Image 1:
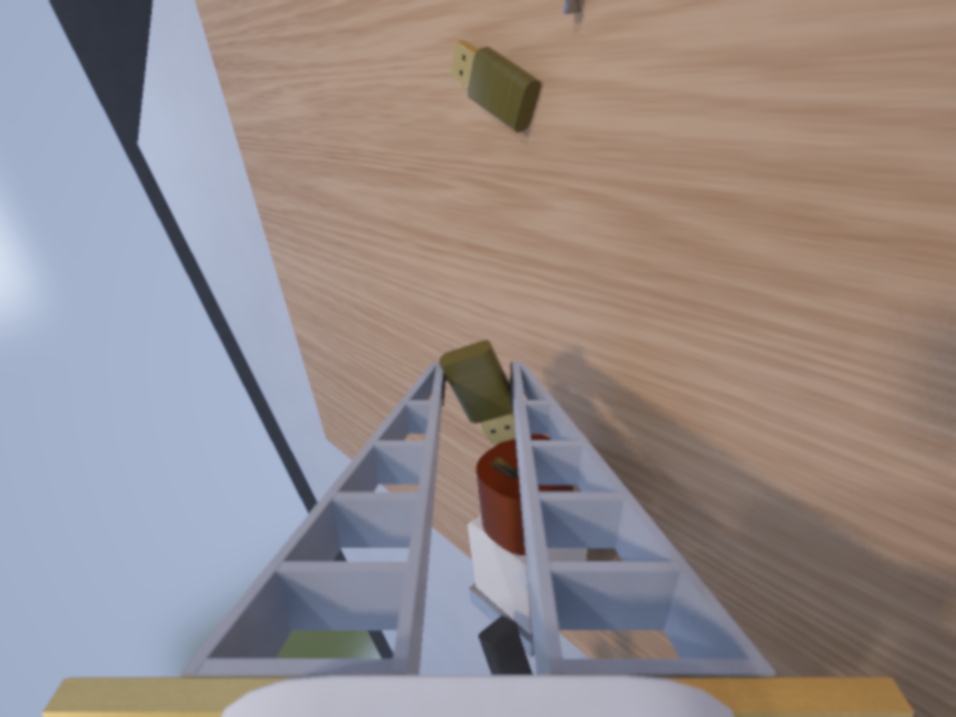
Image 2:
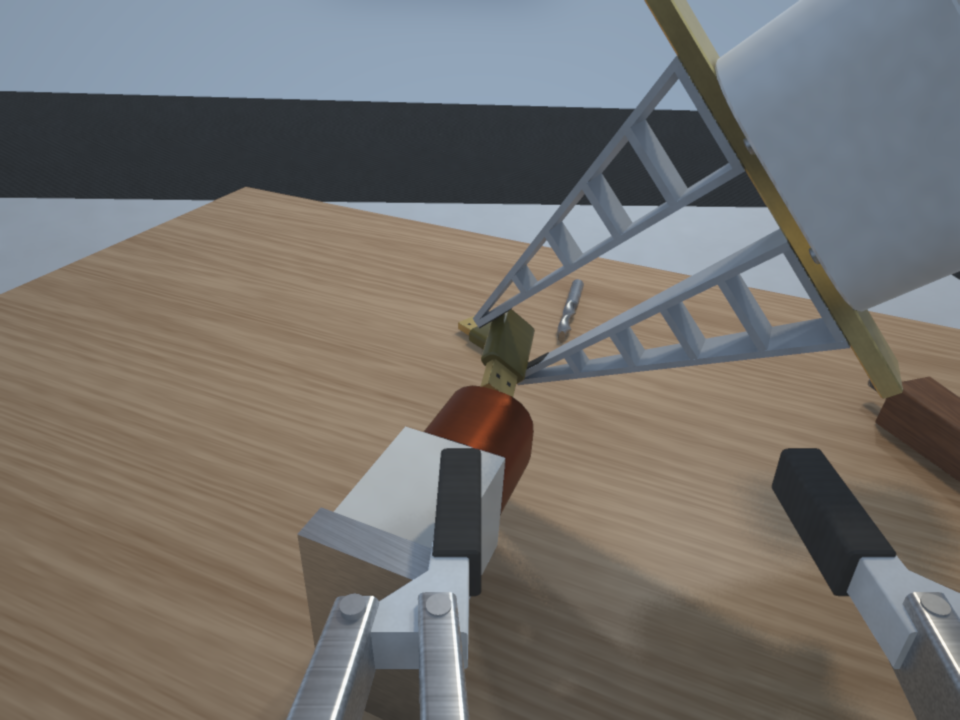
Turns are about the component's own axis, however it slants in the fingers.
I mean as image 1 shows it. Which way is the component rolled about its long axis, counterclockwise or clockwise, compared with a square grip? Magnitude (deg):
3° clockwise
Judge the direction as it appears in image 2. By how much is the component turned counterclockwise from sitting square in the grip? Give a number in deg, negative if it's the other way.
3
